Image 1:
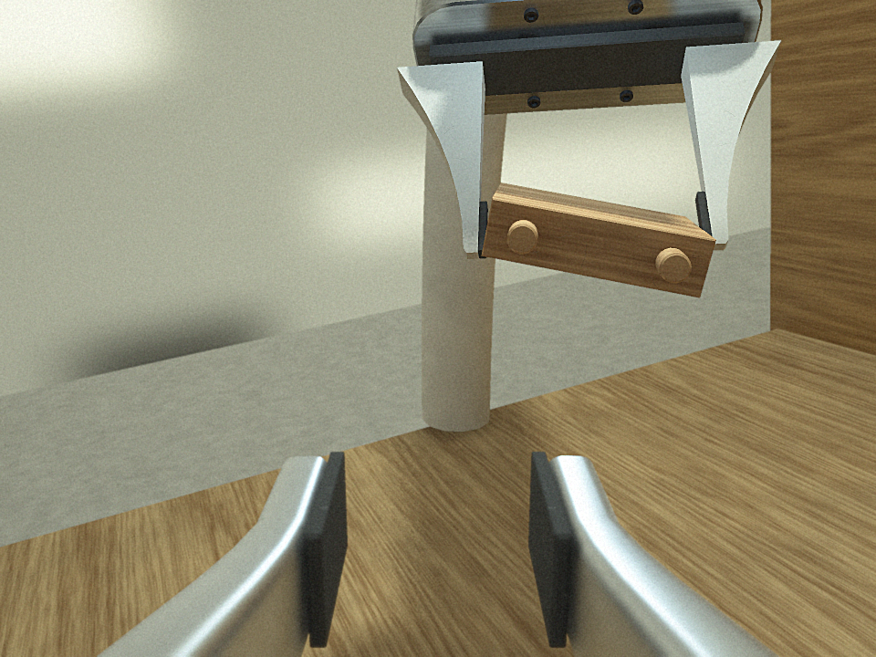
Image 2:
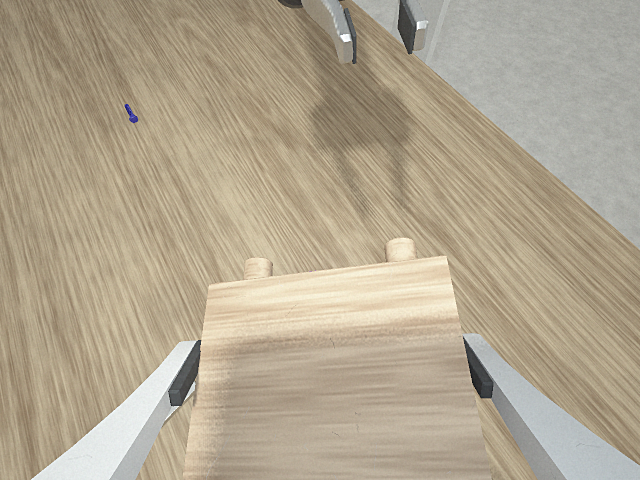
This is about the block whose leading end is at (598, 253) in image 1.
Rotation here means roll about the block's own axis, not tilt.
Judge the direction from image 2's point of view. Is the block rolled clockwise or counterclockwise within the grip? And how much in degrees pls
13° counterclockwise
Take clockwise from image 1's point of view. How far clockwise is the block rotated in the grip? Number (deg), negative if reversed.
+13
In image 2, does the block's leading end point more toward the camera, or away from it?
away
